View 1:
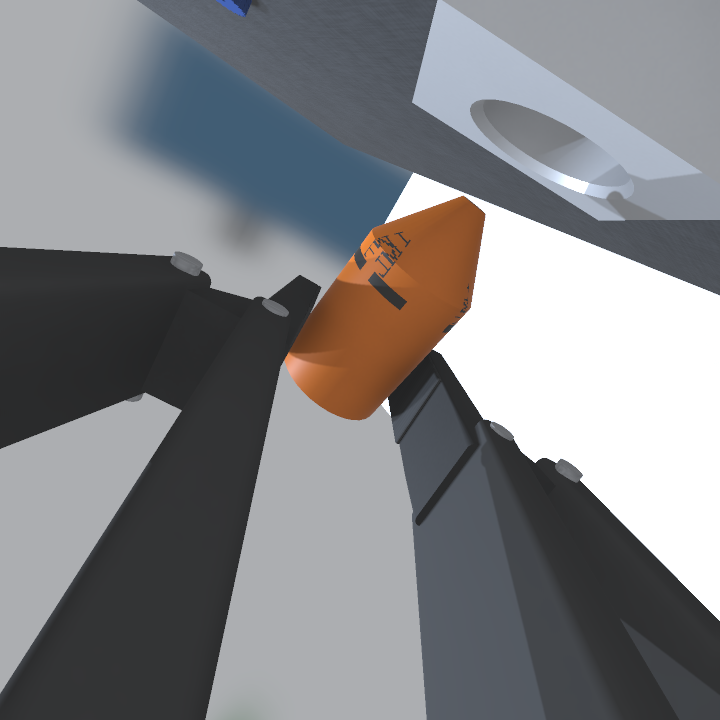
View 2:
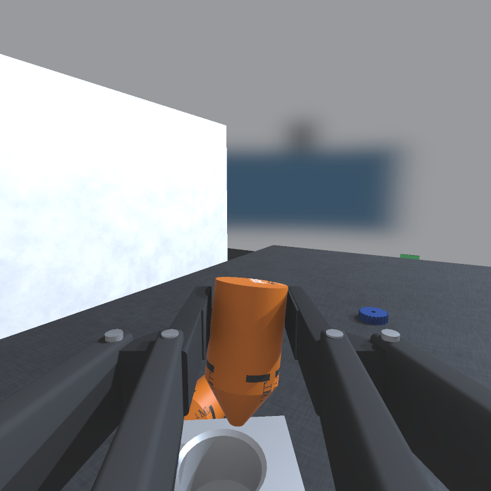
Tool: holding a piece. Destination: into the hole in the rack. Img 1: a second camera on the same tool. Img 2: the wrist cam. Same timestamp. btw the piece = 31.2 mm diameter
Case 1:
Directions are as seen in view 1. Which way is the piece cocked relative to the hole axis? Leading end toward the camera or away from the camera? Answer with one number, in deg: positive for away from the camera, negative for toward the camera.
-9

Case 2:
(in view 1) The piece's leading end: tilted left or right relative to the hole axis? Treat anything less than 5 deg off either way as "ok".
Right

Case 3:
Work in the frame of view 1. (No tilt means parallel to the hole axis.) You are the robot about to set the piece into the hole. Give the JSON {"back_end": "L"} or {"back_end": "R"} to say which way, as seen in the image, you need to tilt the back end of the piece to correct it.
{"back_end": "R"}

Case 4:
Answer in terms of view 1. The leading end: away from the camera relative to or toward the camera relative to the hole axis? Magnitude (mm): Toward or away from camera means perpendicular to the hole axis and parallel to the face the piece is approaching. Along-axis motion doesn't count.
Away, 2.6 mm

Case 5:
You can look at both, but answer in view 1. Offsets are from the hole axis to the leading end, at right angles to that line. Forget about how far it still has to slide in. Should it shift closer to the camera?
Yes
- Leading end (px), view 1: (474, 204)
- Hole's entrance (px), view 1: (547, 152)
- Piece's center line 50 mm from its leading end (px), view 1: (350, 354)
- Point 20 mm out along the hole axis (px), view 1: (493, 236)
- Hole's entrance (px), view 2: (220, 464)
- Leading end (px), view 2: (236, 421)
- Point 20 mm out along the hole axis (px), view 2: (220, 421)
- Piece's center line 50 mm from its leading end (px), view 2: (249, 303)
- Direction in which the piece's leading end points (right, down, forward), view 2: [-0.11, 0.99, -0.03]
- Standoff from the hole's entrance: 16.0 mm
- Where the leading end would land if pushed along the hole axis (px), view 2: (236, 455)
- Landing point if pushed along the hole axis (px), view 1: (515, 139)

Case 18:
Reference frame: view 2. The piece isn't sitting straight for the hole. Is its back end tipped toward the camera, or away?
Away

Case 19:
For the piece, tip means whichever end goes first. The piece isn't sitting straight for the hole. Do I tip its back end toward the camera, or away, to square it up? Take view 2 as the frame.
Toward

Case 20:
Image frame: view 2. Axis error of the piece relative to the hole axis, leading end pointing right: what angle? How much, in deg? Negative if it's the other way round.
-7

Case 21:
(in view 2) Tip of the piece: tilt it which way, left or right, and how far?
7° to the right
